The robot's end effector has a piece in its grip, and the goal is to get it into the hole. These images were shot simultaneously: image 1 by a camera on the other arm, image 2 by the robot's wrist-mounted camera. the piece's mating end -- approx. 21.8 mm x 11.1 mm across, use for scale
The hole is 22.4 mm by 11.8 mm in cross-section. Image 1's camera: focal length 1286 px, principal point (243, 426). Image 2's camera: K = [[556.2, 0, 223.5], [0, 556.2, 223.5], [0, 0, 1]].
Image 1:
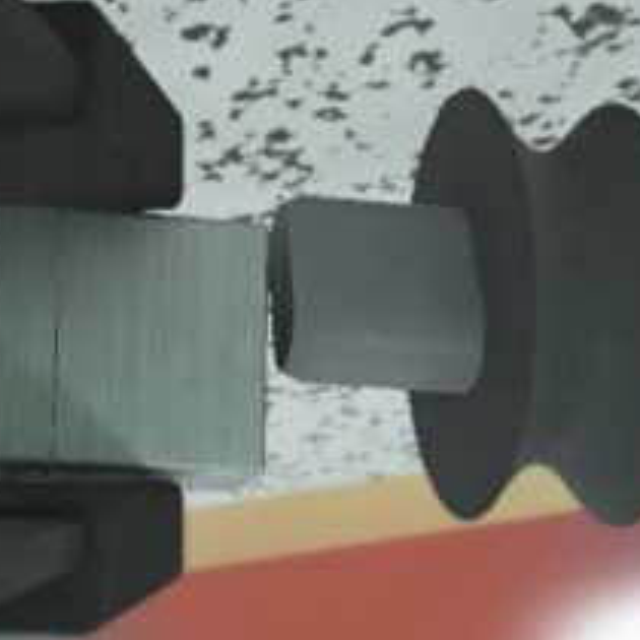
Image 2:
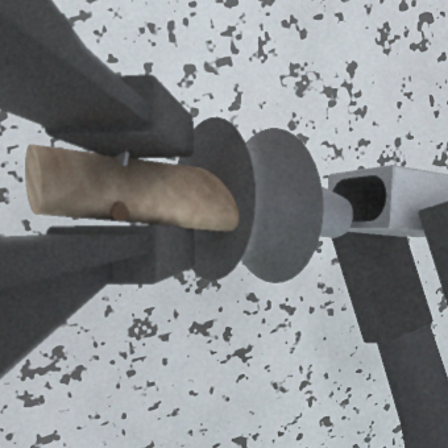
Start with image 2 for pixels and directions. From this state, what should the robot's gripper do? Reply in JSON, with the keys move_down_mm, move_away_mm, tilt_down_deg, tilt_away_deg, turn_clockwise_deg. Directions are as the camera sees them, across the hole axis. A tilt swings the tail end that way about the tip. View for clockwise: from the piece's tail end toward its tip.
{"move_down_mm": -3.9, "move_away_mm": -7.3, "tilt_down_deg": 0, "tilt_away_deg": 0, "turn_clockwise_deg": -20}
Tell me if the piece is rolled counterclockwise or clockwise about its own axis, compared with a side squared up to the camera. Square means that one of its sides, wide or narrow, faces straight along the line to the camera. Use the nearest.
Clockwise
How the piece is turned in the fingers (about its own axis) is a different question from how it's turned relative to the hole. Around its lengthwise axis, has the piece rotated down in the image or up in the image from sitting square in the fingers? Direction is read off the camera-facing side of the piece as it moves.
Down
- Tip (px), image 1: (280, 286)
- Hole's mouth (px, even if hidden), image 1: (252, 362)
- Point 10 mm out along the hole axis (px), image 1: (343, 368)
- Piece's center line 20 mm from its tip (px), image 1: (460, 299)
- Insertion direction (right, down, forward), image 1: [-0.98, -0.05, -0.19]
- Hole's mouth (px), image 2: (356, 199)
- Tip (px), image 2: (330, 210)
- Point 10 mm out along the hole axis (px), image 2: (325, 195)
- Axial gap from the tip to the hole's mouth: 2.2 mm
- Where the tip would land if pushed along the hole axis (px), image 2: (337, 211)
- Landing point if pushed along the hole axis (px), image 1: (259, 284)
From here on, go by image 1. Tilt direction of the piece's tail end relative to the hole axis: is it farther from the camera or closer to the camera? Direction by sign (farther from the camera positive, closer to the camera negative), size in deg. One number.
0
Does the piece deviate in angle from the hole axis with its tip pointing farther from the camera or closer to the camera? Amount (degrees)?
0°
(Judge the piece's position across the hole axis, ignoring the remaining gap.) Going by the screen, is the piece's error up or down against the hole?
The error is up on the screen.
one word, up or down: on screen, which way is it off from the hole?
up
